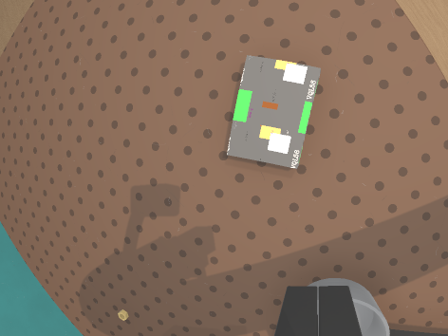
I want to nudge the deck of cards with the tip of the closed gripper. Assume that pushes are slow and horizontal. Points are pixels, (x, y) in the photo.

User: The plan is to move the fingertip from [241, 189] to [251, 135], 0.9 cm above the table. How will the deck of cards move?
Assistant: It slides, and turns clockwise by about 10° (seen from above).
